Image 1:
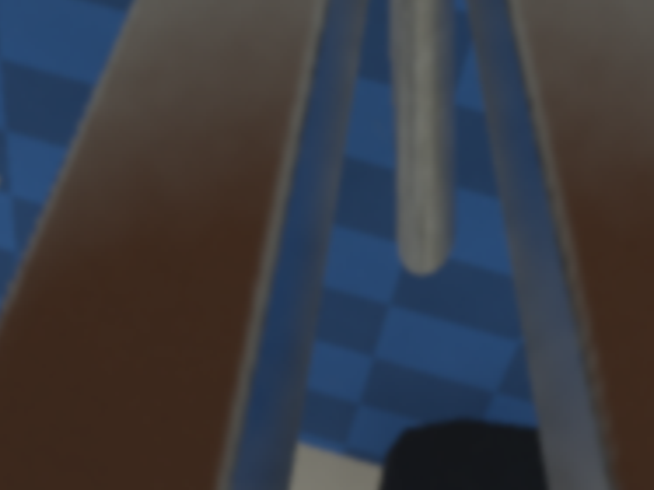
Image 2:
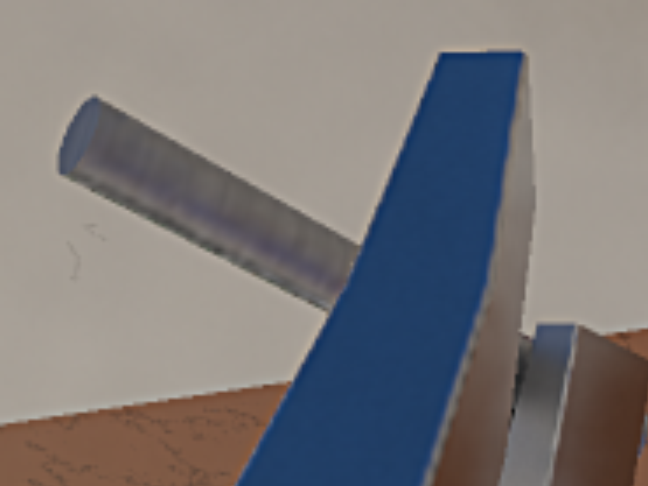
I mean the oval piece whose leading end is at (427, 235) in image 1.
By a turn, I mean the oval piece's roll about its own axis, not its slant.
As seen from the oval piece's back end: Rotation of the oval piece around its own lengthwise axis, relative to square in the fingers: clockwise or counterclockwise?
clockwise
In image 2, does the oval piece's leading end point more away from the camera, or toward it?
toward
